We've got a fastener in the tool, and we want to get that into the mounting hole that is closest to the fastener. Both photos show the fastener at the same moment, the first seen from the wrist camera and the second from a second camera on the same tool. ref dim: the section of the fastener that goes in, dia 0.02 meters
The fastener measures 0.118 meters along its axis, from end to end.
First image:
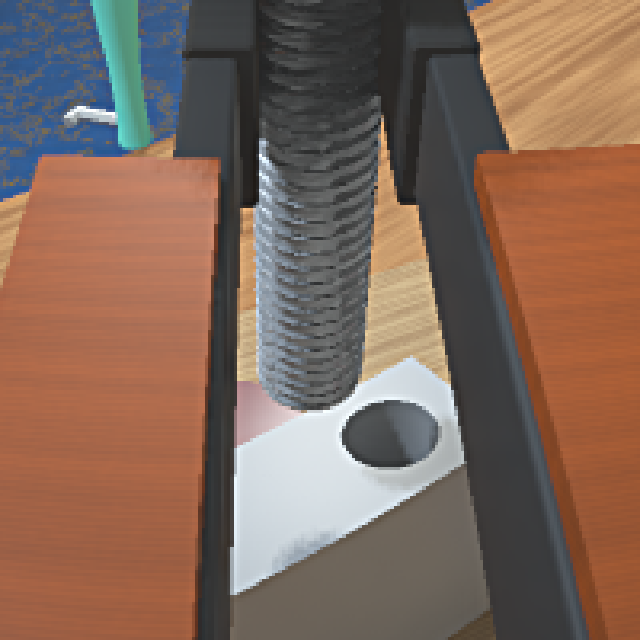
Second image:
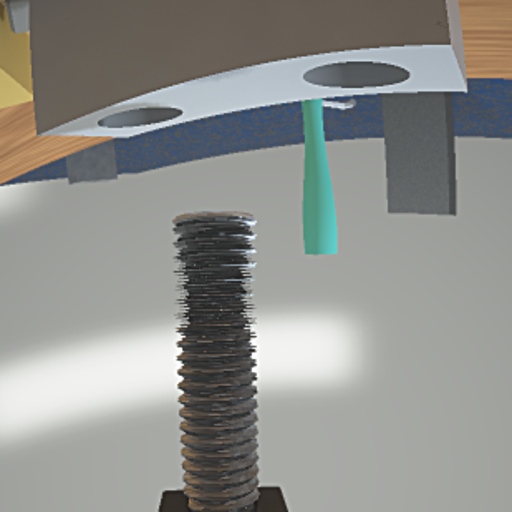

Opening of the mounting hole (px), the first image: [390, 433]
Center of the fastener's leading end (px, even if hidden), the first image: [309, 373]
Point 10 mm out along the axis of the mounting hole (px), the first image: [389, 401]
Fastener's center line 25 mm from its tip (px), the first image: [312, 285]
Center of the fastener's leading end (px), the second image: [214, 217]
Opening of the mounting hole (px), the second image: [140, 117]
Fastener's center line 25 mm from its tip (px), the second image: [215, 321]
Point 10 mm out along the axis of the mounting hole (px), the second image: [143, 155]
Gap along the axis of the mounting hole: 28.3 mm
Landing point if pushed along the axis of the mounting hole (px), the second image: [203, 102]
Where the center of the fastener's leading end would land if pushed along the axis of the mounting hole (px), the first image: [318, 468]
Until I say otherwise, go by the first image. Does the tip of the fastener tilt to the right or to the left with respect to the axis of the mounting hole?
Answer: Left
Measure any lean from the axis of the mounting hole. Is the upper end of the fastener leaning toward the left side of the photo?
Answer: No
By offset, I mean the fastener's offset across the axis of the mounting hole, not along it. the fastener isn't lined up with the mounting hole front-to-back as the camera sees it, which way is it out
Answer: forward, toward the camera
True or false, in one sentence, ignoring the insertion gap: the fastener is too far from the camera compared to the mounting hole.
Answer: False, it is not too far from the camera.
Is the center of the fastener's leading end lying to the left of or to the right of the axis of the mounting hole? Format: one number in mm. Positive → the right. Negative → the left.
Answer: -15.5
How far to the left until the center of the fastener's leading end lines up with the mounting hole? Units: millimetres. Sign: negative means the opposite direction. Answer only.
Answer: -15.5
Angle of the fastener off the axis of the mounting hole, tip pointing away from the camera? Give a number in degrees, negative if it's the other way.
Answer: +9
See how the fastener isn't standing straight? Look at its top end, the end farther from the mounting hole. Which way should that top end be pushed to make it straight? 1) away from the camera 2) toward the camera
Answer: 1
